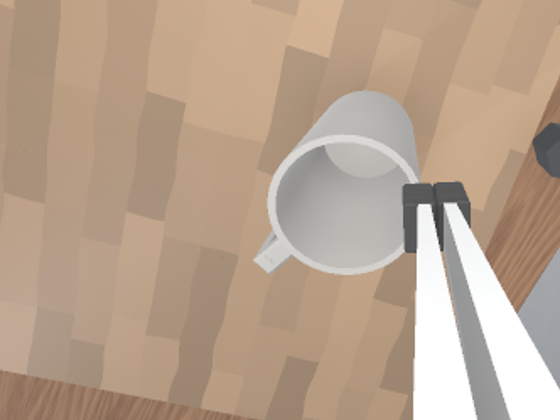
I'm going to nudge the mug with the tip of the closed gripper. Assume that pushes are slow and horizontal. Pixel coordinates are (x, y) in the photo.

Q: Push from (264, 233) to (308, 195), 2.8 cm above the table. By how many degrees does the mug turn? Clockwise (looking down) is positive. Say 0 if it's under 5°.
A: 0
